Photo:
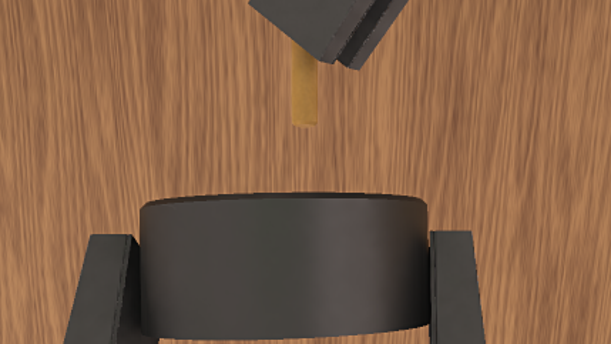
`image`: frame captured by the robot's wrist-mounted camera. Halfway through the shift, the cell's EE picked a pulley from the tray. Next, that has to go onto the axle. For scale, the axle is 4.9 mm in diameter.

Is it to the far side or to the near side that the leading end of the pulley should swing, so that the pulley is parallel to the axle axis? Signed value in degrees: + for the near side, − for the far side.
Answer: -1
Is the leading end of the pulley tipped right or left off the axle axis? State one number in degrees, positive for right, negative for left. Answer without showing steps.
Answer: -1
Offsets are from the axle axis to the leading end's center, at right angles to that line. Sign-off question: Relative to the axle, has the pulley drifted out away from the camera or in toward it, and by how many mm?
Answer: In toward the camera, 32 mm
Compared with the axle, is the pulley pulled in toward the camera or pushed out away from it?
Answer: Pulled in
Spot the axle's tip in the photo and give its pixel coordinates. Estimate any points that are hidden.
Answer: x=304, y=125
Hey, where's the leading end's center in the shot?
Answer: x=287, y=203
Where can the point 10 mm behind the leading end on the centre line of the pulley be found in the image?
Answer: x=288, y=270
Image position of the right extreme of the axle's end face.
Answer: x=314, y=126
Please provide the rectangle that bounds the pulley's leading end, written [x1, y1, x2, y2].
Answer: [140, 191, 426, 211]
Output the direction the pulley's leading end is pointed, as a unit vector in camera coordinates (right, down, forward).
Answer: [-0.03, -1.00, 0.03]
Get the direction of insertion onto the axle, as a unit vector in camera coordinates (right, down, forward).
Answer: [-0.01, -1.00, 0.05]
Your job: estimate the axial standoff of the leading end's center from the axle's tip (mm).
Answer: 17 mm
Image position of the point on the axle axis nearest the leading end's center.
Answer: x=305, y=217
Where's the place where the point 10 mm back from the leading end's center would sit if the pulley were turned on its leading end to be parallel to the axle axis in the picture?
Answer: x=287, y=270
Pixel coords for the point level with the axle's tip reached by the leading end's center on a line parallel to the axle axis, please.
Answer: x=286, y=88
